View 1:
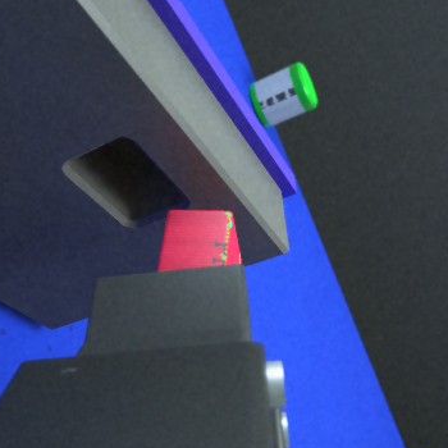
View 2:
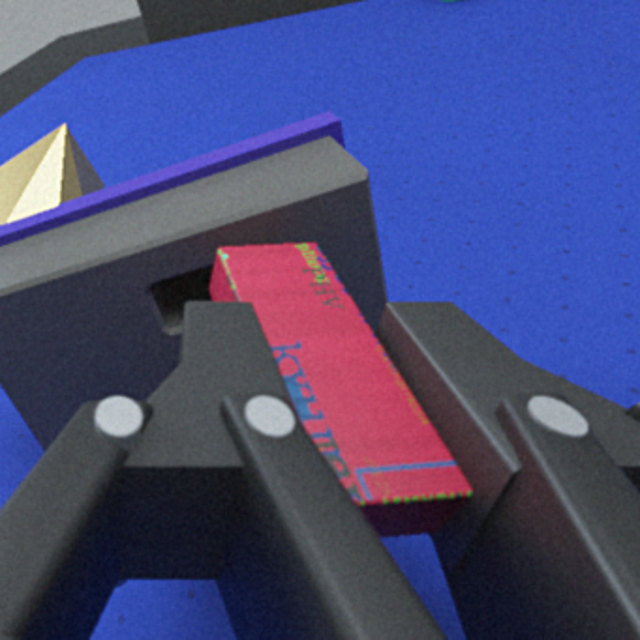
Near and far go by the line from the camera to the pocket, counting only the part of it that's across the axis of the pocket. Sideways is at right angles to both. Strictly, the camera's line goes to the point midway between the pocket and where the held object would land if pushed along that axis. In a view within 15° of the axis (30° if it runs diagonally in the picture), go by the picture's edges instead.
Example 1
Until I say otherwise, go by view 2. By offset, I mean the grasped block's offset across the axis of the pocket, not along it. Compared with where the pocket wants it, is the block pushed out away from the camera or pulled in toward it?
Pulled in
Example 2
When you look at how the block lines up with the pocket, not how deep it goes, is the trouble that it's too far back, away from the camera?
No
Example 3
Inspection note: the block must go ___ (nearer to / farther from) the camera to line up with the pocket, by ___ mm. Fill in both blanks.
Farther from, 8.6 mm
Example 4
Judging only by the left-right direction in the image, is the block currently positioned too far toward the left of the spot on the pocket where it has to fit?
No
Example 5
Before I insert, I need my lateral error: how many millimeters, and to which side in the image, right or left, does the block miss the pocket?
11.9 mm, right
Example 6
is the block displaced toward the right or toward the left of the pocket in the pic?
toward the right
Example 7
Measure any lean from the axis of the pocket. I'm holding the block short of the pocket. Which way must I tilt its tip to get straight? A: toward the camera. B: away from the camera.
B
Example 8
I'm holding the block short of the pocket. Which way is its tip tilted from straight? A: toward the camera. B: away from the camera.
A
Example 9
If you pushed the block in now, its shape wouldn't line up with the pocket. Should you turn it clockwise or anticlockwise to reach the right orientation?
Turn it anticlockwise.
